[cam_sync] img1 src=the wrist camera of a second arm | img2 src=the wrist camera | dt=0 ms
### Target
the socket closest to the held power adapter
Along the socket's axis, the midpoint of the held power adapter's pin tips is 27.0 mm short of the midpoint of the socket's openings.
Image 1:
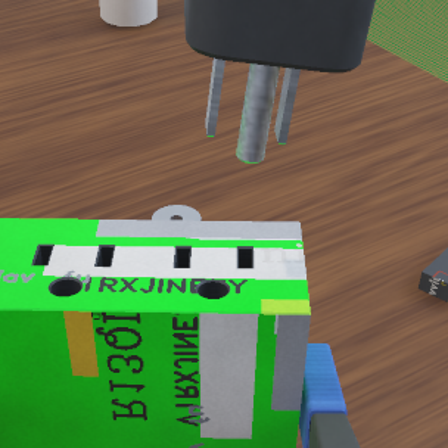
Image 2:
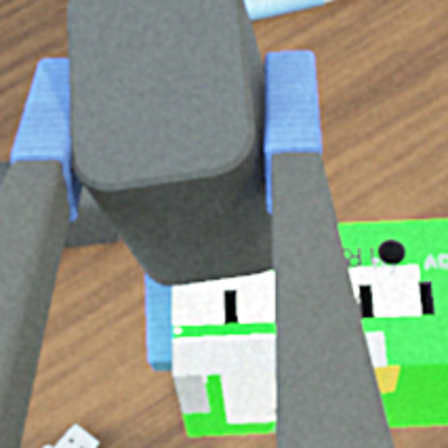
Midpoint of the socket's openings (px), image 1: (213, 271)
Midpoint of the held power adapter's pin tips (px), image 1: (247, 145)
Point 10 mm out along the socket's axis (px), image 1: (213, 227)
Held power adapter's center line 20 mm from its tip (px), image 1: (266, 24)
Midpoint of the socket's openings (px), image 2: (260, 282)
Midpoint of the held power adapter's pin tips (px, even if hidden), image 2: (227, 222)
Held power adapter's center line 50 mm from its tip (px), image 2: (174, 102)
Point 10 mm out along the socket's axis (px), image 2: (259, 262)
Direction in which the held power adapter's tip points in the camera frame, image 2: [0.12, 0.44, 0.89]
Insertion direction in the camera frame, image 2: [0.00, 0.52, 0.86]
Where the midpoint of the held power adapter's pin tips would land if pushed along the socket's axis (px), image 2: (233, 279)
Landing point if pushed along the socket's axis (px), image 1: (242, 274)
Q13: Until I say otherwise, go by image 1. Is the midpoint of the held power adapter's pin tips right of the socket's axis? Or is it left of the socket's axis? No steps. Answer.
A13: Right
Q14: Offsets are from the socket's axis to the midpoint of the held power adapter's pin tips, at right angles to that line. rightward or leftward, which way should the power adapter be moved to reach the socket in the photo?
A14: leftward
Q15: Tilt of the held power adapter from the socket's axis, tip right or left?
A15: Left
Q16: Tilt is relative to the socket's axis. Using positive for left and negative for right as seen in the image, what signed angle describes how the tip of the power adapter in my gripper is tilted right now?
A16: 7.0°
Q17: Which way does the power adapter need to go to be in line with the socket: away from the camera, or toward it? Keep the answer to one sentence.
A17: It needs to go away from the camera.
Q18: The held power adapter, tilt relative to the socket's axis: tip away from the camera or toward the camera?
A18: Toward
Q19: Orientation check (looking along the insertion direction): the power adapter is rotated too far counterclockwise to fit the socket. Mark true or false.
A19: True
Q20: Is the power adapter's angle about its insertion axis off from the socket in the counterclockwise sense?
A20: Yes.
